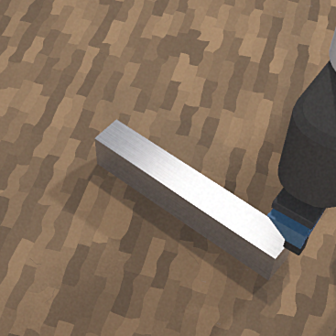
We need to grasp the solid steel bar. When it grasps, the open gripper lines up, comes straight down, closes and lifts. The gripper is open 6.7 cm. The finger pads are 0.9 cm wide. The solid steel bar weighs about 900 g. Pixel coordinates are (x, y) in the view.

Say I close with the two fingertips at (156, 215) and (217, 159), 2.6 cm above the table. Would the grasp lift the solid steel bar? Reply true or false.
true
